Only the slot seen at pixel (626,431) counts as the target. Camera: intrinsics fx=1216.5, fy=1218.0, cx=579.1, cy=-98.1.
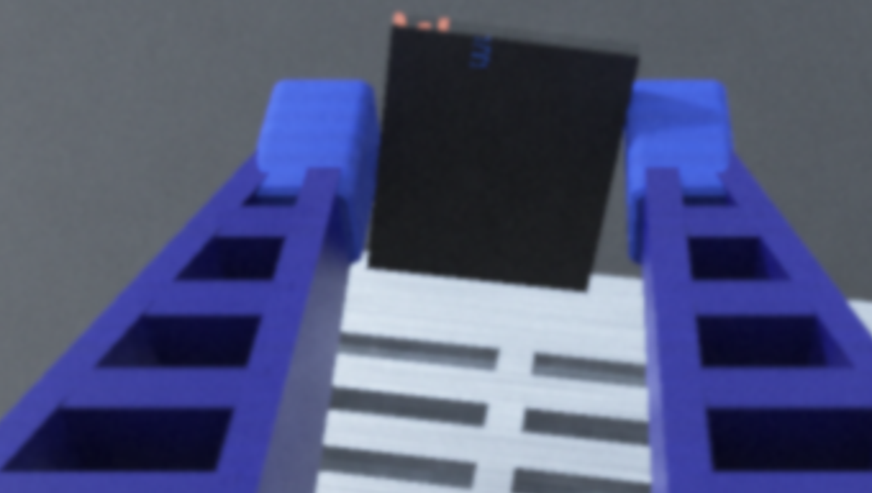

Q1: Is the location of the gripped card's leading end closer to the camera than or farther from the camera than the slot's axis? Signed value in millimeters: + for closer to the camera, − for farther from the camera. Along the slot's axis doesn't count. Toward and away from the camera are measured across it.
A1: -2
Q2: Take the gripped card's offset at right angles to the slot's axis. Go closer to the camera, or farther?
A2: Closer.
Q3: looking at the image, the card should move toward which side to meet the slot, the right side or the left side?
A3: the right side
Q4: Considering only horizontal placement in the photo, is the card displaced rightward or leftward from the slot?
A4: It's displaced leftward.
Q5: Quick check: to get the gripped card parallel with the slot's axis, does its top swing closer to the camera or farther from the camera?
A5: closer
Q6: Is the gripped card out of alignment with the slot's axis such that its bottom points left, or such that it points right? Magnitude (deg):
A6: left, 9°
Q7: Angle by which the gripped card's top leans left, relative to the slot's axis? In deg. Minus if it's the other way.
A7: -9
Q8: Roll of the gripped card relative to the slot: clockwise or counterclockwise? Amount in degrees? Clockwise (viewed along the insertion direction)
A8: counterclockwise, 7°
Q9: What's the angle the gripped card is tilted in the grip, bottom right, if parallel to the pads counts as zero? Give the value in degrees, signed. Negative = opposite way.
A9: -9
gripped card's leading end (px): [477, 275]
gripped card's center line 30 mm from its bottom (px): [514, 50]
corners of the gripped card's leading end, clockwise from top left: [368, 256], [586, 280], [587, 294], [365, 270]
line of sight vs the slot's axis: 31°
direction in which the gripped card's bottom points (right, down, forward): [-0.16, 0.87, 0.47]
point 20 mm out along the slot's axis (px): [630, 328]
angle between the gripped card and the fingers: 97°
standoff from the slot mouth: 27 mm
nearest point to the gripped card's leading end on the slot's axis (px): [631, 289]
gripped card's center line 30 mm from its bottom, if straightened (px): [462, 71]
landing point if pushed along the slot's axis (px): [488, 417]
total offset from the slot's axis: 17 mm
